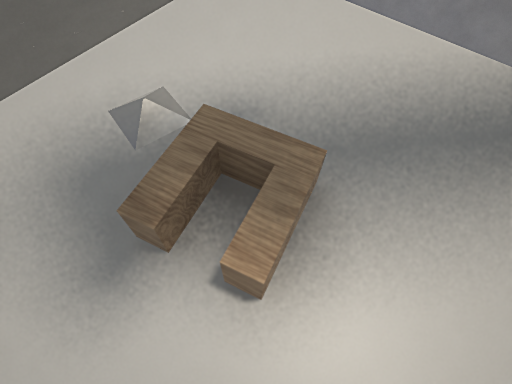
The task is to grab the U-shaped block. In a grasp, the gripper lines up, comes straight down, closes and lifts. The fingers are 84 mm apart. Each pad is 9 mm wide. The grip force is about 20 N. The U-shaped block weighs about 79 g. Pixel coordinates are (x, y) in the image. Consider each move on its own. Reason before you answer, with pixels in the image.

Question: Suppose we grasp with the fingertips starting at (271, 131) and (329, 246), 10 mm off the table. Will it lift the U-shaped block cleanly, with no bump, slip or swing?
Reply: Way in: clear.
The fingers overlap it by 21 mm from their tips.
They meet a corner or a slope.
That's too steep for friction to hold.
Answer: No

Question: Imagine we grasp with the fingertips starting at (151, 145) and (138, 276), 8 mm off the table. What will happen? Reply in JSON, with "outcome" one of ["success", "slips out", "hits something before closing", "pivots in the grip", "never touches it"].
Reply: Way in: clear.
The fingers overlap it by 23 mm from their tips.
They meet a corner or a slope.
That's too steep for friction to hold.
Answer: {"outcome": "slips out"}

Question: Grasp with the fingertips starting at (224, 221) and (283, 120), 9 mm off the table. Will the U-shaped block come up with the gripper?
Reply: Way in: clear.
The fingers overlap it by 23 mm from their tips.
Width at the pads: 20 mm
Once gripped, the pads press on it head-on.
Weight: about 79 g
Center of mass: (234, 187), 25 mm horizontally from the middle of where it's gripped
The pads can hold that.
Answer: Yes.

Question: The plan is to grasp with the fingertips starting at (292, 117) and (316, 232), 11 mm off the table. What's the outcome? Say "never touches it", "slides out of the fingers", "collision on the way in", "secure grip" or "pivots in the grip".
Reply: Way in: clear.
The fingers overlap it by 20 mm from their tips.
They meet a corner or a slope.
That's too steep for friction to hold.
Answer: slides out of the fingers

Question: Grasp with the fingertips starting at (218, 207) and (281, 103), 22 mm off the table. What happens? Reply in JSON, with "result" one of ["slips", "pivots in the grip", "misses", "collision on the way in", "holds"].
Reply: Way in: clear.
The fingers overlap it by 9 mm from their tips.
Width at the pads: 21 mm
Once gripped, the pads press on it head-on.
Weight: about 79 g
Center of mass: (234, 187), 24 mm horizontally from the middle of where it's gripped
The pads can hold that.
Answer: {"result": "holds"}

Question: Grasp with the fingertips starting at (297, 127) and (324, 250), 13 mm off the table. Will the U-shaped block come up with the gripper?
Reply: Way in: clear.
The fingers overlap it by 18 mm from their tips.
They meet a corner or a slope.
That's too steep for friction to hold.
Answer: No
